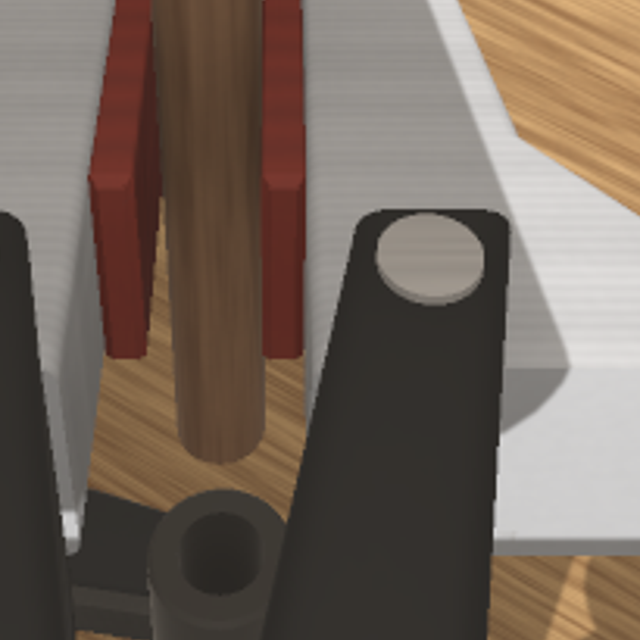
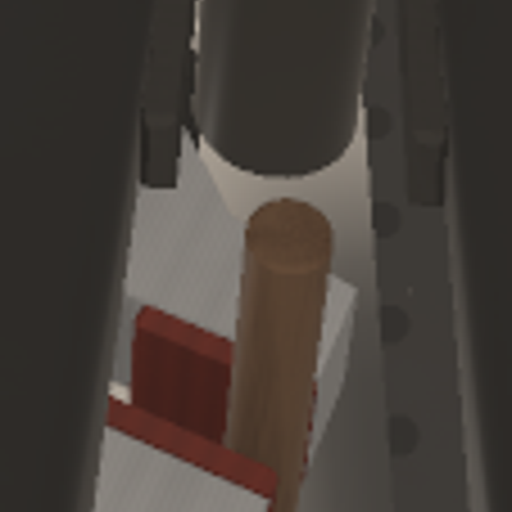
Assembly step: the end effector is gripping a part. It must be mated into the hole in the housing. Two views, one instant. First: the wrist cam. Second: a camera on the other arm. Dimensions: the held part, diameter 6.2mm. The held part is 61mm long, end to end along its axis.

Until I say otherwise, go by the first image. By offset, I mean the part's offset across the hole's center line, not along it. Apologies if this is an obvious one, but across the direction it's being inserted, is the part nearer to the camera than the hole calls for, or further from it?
further
